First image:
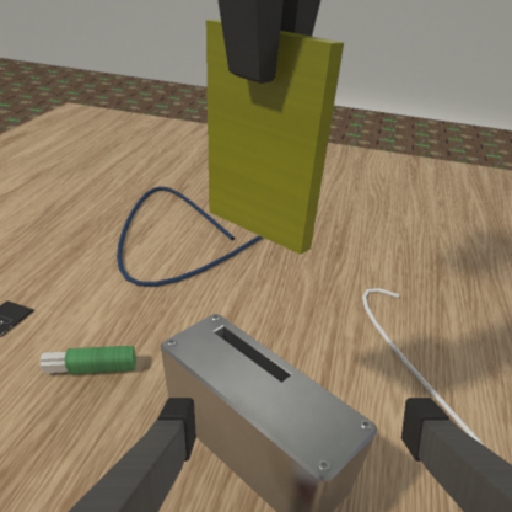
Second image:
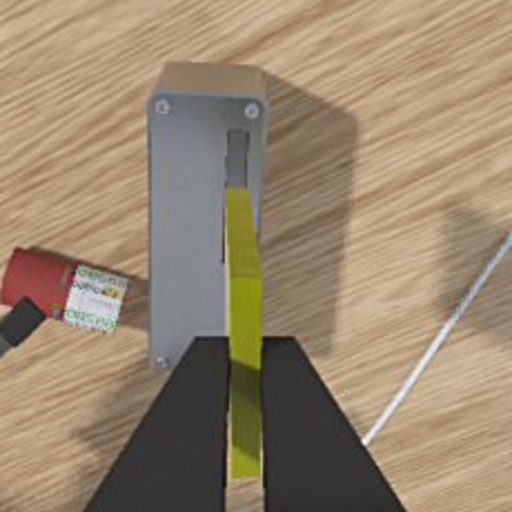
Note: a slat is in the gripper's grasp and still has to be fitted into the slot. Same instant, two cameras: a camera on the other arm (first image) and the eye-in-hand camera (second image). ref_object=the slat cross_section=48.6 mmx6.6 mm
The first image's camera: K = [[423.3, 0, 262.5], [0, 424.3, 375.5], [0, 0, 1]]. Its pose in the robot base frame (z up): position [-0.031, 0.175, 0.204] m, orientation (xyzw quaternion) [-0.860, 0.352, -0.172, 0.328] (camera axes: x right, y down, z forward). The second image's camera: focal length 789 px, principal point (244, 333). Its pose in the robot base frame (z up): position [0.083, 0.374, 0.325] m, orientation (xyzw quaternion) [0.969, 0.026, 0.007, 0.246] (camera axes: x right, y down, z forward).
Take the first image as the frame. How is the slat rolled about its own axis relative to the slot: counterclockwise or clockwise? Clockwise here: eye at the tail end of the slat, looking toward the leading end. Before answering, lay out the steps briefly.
Across its leading end, its midline runs from (214, 210) to (305, 252)
Matched to the slot, that would run from (216, 209) to (303, 253)
So it's rolled about 3° counterclockwise
Answer: counterclockwise
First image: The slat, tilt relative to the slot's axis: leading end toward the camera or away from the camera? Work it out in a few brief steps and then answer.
Leading end at (257, 230)
30 mm back along its center line: (262, 148)
If it were straight, that would be at (262, 150)
The difference has a component of 1.4 px away from the camera
At about 1.02 px/mm, that's 1.4 / 1.02 = 1.4 mm
Its tail end leans asin(1.4 / 30) = 3° that way, so its leading end points toward the camera
Answer: toward
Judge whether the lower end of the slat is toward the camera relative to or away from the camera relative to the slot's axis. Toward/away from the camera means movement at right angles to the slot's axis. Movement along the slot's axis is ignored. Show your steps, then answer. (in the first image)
The first image: leading end at (257, 230), slot at (250, 352)
The second image: leading end at (237, 272), slot at (234, 200)
Let g be the gap along the axis, d the offset away from the first image's camera, and s the offset to the right in the first image
s ≈ -0.3 mm
In the first image it looks 49.0 mm out along the axis: 0.73 g + 0.69 d = 49.0
In the second image it looks 19.8 mm out along the axis: 0.32 g - 0.63 d + 0.7 s = 19.8
Solving: g = 65.6 mm, d = 1.6 mm
Answer: away
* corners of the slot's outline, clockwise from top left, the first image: (213, 331), (223, 325), (291, 374), (281, 382)
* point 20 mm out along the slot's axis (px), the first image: (252, 321)
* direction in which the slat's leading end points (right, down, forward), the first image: [-0.07, 0.72, 0.69]
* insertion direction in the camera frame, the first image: [-0.06, 0.69, 0.73]
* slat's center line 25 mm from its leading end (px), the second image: (240, 309)
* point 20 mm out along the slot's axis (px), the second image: (234, 220)
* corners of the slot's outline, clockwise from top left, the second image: (227, 130), (249, 132), (241, 265), (221, 264)
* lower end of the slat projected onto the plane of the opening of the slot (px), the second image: (238, 196)
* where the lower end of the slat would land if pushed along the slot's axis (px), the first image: (250, 349)
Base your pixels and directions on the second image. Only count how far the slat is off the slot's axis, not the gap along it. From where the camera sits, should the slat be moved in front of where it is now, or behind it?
behind
